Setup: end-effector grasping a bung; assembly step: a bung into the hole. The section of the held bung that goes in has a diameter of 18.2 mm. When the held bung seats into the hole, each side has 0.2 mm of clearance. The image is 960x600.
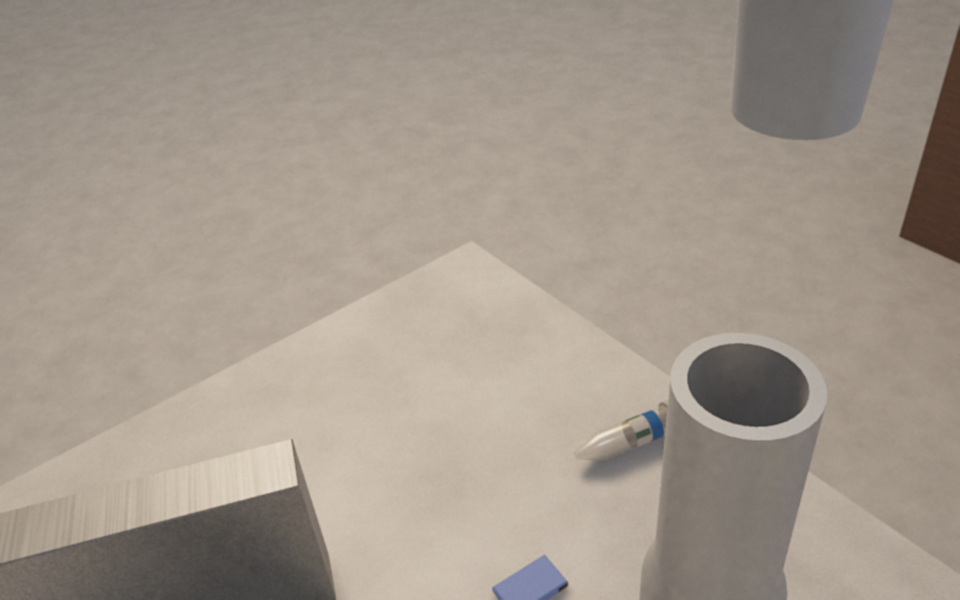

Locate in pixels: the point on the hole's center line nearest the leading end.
(789, 138)
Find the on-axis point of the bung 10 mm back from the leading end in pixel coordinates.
(807, 36)
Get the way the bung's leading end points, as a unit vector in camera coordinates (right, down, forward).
[0.07, 0.77, 0.63]
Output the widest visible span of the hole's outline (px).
124
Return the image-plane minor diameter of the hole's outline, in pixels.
82
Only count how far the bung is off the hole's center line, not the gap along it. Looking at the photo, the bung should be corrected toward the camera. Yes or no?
Yes
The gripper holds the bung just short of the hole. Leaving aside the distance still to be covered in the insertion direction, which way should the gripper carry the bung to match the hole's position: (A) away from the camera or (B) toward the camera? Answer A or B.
B
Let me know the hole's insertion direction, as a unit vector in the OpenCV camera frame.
[0.07, 0.77, 0.63]
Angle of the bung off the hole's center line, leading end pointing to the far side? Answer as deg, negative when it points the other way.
0
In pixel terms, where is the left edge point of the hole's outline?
(687, 371)
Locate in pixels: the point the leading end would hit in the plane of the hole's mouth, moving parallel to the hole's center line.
(753, 349)
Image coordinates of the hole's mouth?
(747, 382)
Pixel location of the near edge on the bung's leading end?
(789, 139)
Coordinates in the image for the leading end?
(794, 109)
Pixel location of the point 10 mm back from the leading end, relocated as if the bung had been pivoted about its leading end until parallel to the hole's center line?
(807, 36)
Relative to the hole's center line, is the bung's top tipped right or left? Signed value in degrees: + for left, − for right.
0
